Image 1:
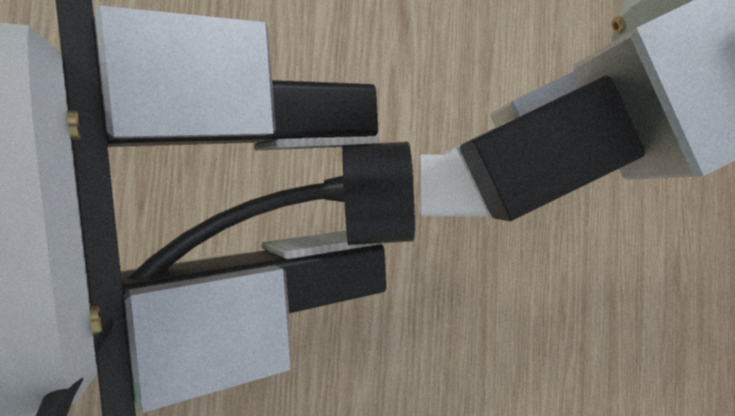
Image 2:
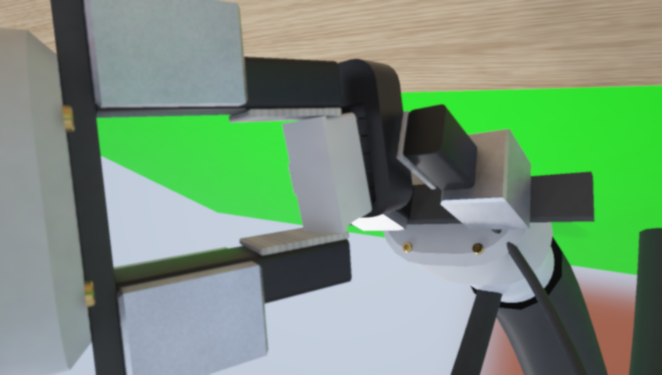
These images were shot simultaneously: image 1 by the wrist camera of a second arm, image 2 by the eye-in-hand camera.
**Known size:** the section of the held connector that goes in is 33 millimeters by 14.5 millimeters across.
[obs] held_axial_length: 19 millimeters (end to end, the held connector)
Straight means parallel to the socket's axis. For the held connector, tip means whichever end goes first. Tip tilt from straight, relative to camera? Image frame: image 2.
2° away from the camera.
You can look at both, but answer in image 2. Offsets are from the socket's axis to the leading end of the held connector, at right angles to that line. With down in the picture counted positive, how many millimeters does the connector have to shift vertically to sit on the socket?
-2.8 mm
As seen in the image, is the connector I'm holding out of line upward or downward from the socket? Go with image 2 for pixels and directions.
downward
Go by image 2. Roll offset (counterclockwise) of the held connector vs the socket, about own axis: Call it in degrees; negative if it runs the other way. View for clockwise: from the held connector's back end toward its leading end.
-1
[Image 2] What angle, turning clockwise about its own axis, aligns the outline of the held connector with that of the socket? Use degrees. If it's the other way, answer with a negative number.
-1
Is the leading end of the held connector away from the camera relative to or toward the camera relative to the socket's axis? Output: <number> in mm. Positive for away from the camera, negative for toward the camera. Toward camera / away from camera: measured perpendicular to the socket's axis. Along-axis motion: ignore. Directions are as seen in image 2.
+0.5
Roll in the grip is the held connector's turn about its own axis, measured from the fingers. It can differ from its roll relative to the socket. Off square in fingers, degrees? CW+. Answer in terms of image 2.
-3°
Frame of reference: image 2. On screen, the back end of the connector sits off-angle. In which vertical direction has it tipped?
Down
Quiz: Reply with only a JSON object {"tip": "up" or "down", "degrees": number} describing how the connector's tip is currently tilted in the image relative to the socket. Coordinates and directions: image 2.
{"tip": "up", "degrees": 7}
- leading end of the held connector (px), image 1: (419, 183)
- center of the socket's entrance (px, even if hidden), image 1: (405, 185)
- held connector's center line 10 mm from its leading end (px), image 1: (457, 183)
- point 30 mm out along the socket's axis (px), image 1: (513, 179)
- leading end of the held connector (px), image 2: (345, 164)
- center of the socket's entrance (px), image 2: (351, 155)
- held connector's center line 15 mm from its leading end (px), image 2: (319, 175)
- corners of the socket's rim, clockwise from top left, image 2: (327, 109), (363, 101), (376, 203), (340, 205)
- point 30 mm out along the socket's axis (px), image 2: (292, 163)
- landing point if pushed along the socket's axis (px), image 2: (351, 163)
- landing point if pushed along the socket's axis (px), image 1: (405, 184)
